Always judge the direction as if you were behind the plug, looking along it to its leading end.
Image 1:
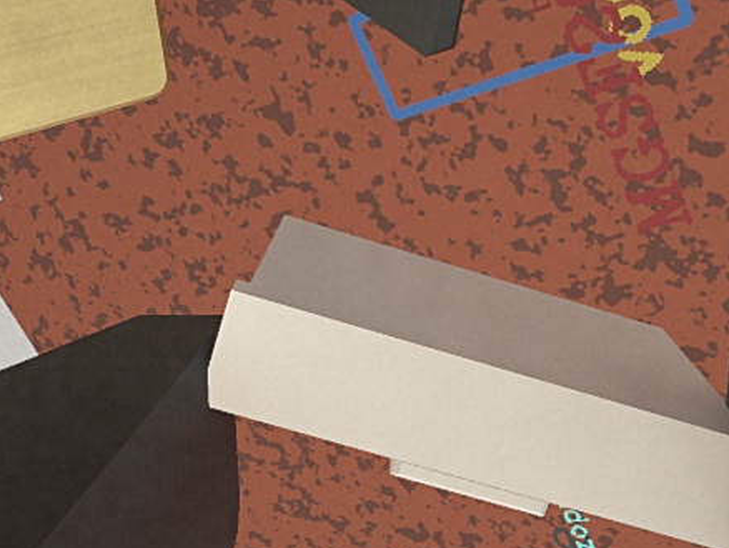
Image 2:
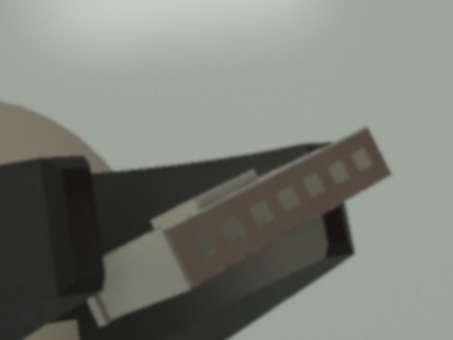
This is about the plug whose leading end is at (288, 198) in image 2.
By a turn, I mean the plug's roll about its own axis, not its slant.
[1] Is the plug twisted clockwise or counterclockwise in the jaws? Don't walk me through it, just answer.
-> Clockwise
